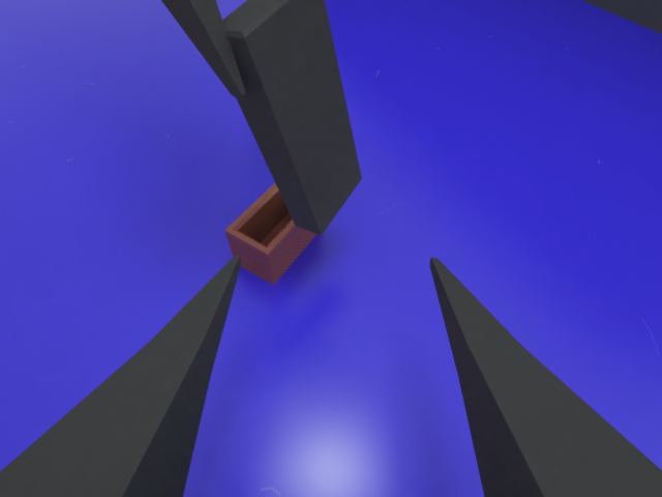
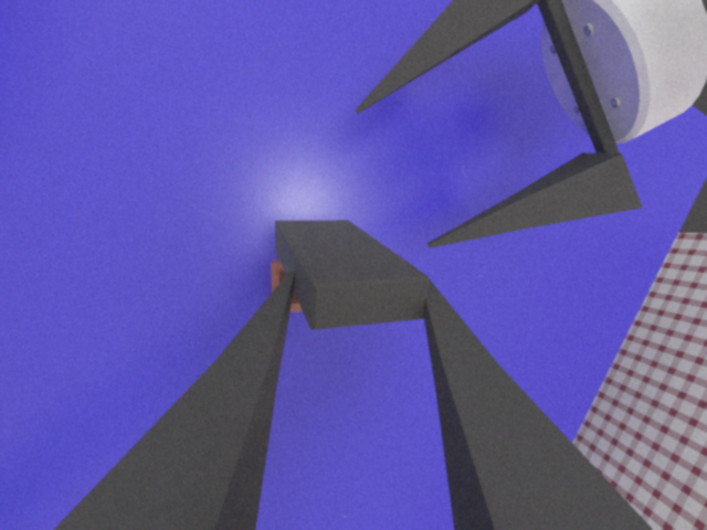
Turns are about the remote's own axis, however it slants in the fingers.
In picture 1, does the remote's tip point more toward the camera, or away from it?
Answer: away
